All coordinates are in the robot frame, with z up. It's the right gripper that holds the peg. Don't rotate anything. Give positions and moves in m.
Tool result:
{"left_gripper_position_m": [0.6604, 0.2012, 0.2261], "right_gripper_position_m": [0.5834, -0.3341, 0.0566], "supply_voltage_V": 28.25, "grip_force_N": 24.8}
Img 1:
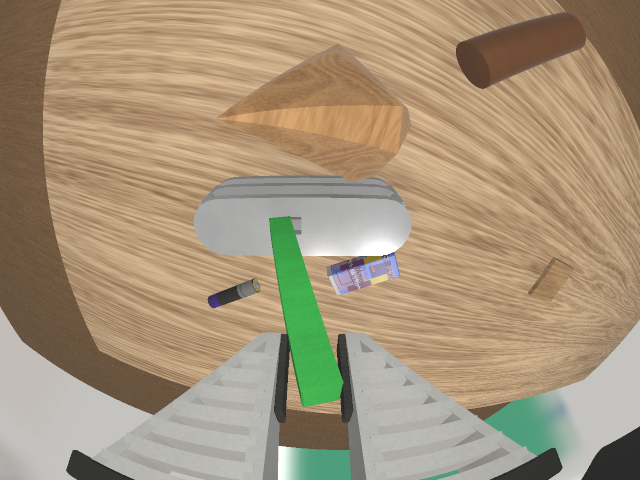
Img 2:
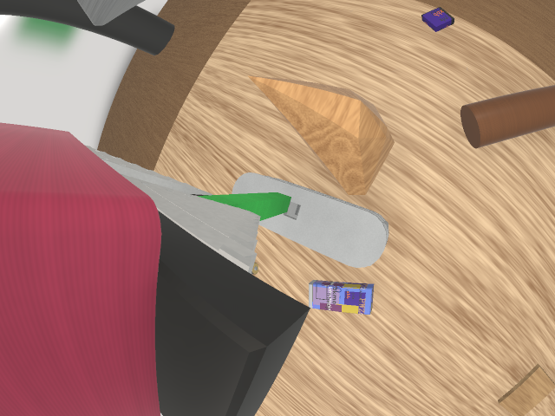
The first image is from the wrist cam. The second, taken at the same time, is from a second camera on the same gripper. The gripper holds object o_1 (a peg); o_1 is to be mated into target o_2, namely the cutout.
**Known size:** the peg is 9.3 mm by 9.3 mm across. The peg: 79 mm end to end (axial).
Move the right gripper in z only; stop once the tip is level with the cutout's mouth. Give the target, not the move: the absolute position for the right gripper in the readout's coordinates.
[0.5834, -0.3341, 0.0501]
